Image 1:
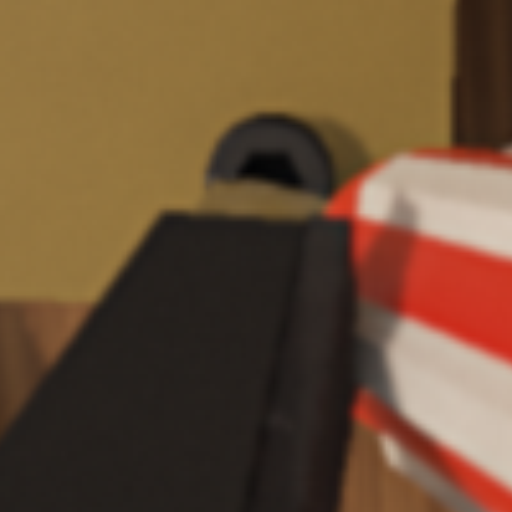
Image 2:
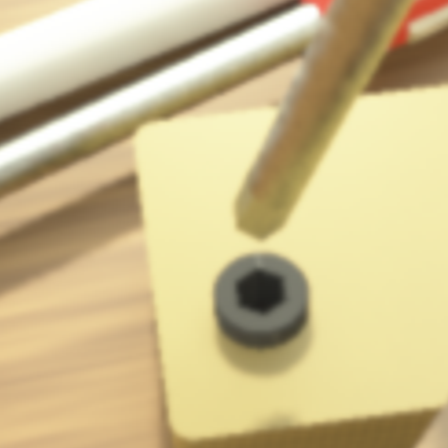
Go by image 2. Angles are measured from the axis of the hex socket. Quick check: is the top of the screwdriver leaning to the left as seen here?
No.
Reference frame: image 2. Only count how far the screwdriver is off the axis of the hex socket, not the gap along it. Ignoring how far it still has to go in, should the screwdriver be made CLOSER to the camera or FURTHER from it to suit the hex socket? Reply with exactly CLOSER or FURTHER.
CLOSER
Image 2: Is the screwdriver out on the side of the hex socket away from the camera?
Yes
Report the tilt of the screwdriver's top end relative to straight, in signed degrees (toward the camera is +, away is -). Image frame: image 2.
+13°
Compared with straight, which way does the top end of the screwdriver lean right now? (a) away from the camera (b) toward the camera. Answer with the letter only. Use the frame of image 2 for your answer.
b
